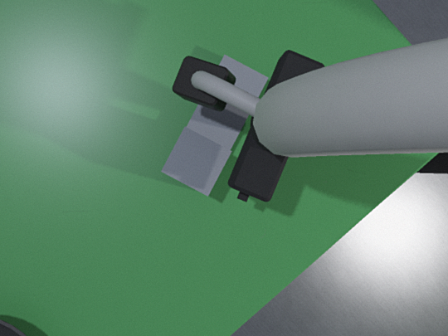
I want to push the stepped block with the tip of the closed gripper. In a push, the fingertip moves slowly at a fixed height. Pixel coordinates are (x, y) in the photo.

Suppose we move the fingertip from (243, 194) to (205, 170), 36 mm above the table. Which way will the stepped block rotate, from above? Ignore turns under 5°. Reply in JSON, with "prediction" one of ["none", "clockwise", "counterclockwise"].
{"prediction": "clockwise"}

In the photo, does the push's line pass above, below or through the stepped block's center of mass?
Below it

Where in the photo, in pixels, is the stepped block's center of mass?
(206, 142)
